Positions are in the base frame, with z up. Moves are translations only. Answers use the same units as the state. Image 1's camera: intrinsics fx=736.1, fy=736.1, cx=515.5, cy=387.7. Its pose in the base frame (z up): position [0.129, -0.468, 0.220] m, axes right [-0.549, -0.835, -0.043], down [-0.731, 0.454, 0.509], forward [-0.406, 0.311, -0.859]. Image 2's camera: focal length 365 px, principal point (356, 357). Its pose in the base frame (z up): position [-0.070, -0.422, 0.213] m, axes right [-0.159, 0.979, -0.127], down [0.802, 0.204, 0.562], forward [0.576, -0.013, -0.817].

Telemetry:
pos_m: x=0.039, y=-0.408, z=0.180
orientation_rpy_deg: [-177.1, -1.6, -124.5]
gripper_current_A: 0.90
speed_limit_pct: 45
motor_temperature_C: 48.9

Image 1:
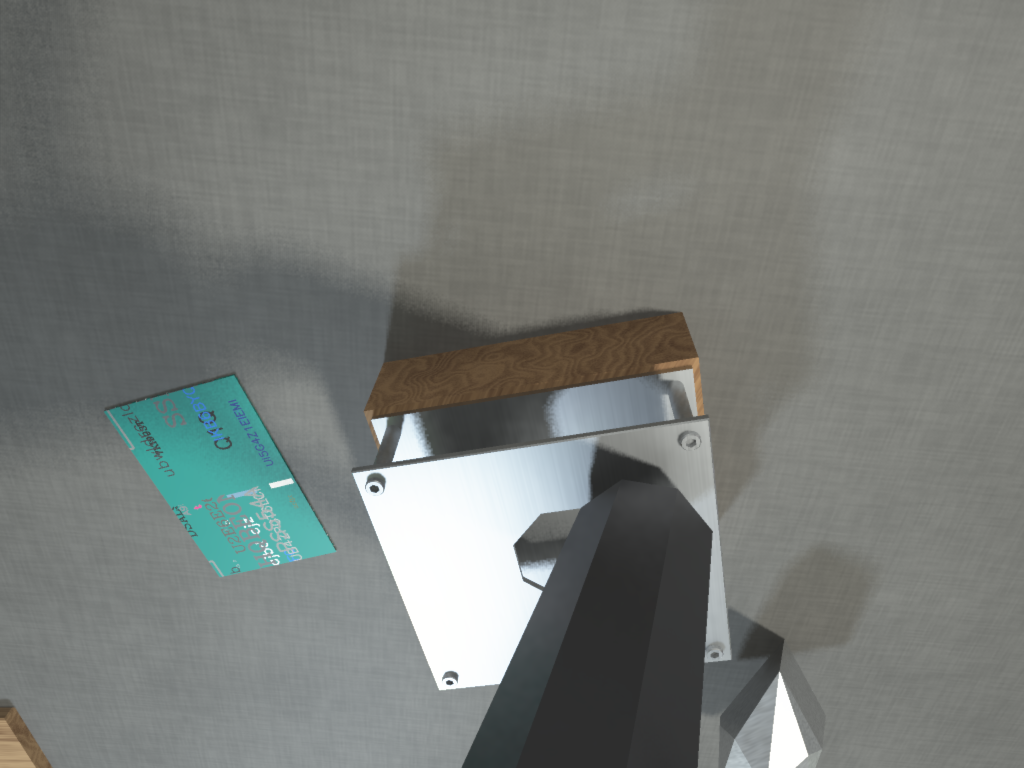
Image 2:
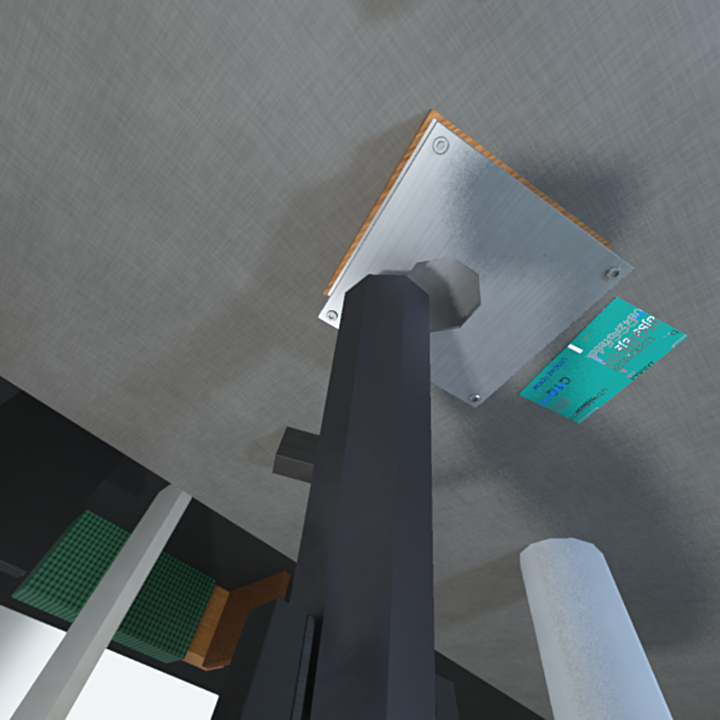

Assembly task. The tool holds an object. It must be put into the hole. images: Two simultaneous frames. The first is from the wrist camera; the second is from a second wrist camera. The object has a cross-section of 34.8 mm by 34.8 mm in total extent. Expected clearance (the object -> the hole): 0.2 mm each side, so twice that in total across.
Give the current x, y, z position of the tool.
x=0.039, y=-0.408, z=0.180

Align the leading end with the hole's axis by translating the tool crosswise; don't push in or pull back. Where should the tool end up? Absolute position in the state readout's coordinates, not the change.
x=0.035, y=-0.385, z=0.180

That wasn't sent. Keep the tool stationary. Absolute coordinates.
x=0.039, y=-0.408, z=0.180
